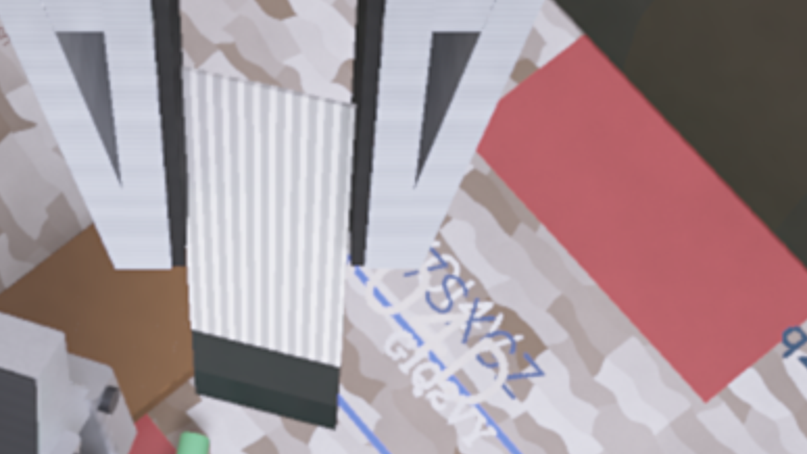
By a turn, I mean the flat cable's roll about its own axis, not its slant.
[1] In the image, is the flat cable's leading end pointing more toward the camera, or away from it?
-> away
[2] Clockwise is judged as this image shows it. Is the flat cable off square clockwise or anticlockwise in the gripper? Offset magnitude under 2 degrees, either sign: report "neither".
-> clockwise
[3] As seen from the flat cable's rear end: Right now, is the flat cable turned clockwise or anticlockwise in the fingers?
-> clockwise
